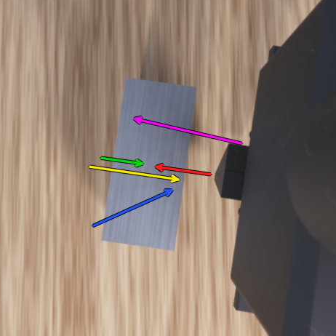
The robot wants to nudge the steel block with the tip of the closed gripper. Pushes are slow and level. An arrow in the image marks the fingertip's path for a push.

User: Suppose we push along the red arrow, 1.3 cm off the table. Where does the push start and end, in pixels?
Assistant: From [210, 174] to [156, 166]

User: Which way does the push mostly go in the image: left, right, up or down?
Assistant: left

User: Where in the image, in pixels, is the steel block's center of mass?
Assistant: [151, 165]

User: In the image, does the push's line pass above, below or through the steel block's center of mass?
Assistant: Through it

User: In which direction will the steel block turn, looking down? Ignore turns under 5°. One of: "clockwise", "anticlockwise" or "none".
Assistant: none
